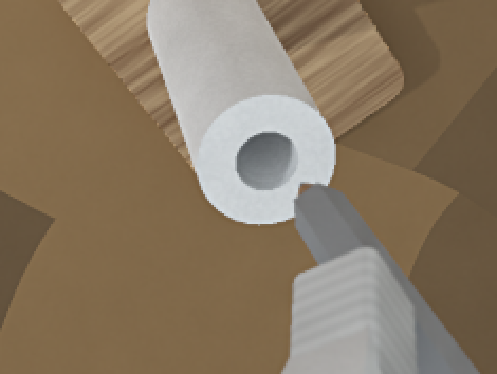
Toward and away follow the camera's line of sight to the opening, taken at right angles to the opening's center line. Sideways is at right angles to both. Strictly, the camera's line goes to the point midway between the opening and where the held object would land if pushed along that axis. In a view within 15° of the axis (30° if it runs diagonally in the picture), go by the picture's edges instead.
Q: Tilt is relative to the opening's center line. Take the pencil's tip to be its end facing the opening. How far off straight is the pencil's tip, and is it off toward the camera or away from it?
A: 7°, away from the camera
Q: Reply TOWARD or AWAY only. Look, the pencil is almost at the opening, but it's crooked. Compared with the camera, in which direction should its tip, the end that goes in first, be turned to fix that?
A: TOWARD
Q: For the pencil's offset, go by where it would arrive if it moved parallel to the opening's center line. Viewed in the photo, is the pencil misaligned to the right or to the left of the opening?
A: Right
